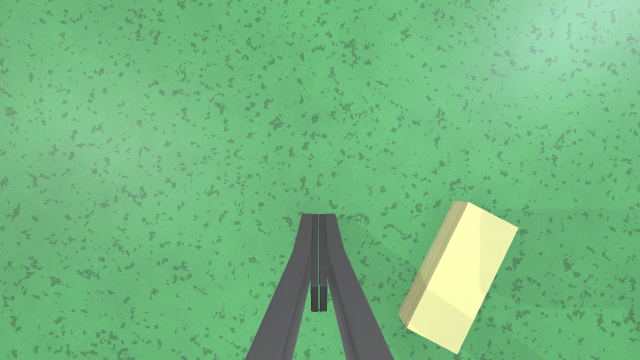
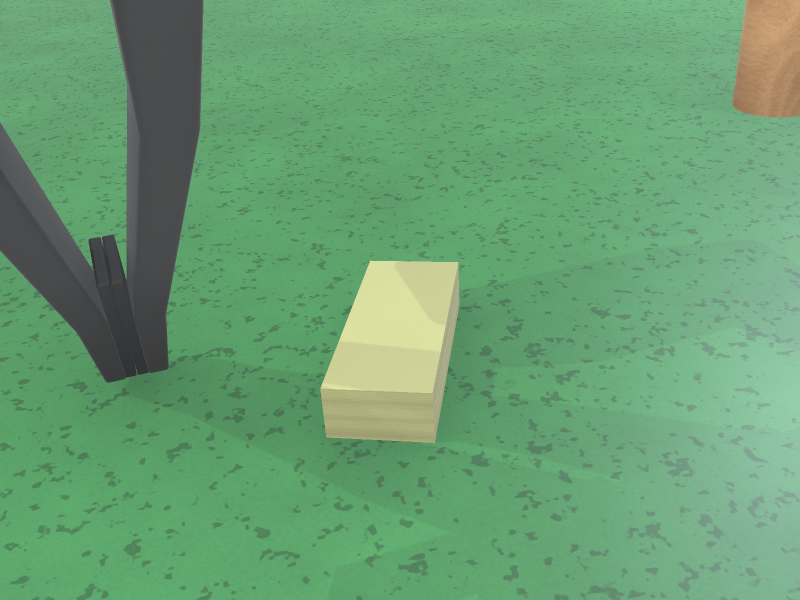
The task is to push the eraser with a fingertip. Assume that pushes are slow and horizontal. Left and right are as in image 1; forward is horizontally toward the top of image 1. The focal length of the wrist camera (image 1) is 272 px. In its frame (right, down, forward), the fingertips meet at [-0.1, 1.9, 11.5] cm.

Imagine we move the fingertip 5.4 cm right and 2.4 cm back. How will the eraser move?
It slides, and turns counterclockwise by about 35° (seen from above).
